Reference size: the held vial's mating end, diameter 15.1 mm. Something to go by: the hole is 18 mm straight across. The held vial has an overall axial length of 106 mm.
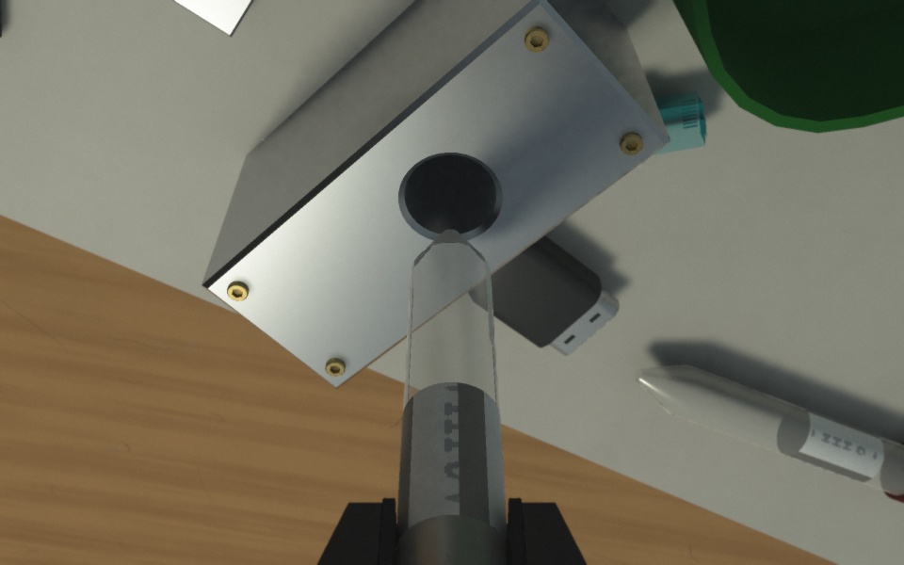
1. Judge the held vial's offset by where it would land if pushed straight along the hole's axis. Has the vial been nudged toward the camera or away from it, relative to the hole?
Away from it
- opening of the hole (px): [450, 199]
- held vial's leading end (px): [450, 237]
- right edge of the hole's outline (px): [496, 198]
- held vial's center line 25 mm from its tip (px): [450, 312]
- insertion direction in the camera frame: [0.00, -0.57, 0.82]
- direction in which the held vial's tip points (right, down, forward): [0.00, -0.57, 0.82]
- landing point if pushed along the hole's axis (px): [450, 234]
